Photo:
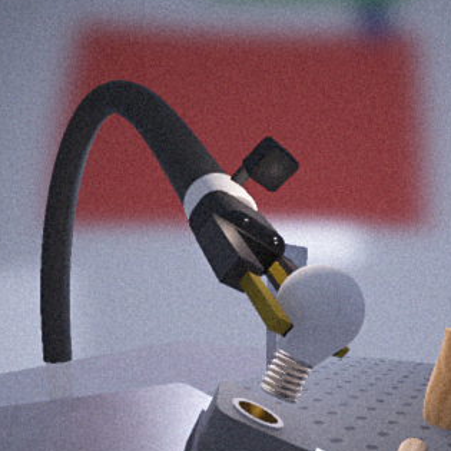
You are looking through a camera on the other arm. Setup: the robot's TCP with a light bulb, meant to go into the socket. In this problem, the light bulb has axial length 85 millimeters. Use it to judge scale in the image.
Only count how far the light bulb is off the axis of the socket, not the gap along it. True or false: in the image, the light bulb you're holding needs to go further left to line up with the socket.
True
